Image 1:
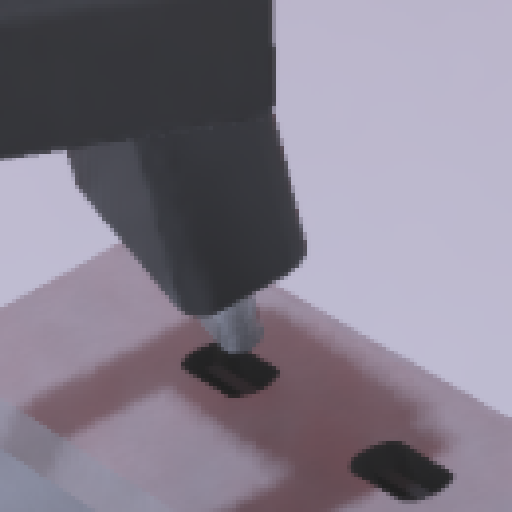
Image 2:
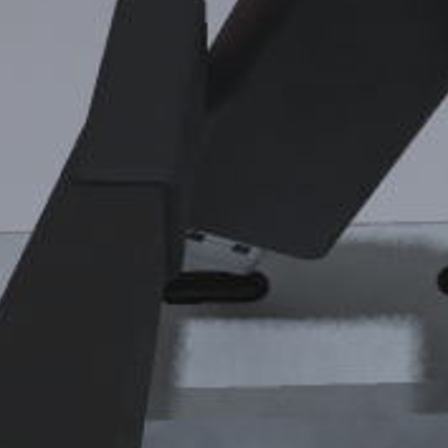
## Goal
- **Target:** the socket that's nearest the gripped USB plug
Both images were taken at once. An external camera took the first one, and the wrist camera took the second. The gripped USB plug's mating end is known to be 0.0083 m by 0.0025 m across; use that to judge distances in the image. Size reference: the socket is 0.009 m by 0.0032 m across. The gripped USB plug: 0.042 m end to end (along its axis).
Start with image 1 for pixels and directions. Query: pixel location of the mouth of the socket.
(229, 368)
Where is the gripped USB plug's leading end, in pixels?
(215, 307)
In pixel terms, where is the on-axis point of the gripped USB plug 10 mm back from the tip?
(181, 182)
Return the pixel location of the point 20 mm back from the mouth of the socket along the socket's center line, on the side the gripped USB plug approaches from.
(101, 47)
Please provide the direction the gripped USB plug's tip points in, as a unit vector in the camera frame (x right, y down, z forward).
[0.26, 0.56, 0.79]
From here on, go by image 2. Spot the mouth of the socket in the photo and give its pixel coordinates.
(212, 287)
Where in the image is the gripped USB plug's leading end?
(203, 253)
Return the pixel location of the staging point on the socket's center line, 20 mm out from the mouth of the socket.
(198, 115)
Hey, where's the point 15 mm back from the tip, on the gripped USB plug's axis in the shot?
(279, 139)
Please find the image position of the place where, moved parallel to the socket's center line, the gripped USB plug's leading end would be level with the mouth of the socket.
(205, 280)
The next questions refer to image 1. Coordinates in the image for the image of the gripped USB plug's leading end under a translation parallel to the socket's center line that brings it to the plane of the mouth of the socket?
(236, 360)
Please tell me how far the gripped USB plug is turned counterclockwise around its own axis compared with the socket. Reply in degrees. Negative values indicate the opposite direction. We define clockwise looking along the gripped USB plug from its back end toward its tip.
-2.0
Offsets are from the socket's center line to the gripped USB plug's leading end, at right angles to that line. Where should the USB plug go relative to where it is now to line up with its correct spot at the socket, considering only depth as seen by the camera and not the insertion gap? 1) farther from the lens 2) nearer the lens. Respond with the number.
2
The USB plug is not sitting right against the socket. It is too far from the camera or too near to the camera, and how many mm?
Too far from the camera, by 0.7 mm.
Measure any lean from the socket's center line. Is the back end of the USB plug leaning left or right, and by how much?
Right, 4.6°
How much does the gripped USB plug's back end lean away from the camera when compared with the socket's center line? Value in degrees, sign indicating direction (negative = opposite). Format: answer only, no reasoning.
-24.0
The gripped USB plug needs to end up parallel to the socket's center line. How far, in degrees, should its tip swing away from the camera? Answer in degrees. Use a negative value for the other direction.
-24.0
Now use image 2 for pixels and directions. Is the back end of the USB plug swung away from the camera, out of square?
No
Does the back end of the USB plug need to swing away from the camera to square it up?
Yes
